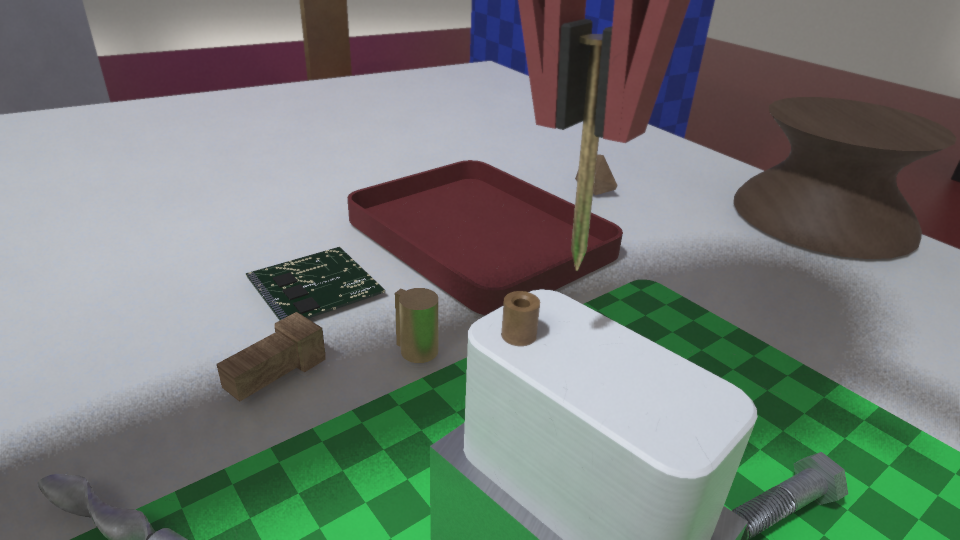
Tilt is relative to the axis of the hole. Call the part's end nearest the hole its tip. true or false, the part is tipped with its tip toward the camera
true
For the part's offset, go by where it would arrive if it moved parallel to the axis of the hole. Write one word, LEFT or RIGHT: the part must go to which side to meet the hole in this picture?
LEFT
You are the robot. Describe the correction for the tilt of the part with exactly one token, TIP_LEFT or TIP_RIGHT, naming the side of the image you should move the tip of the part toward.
TIP_LEFT
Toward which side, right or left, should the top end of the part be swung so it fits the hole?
right
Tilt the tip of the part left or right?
Left
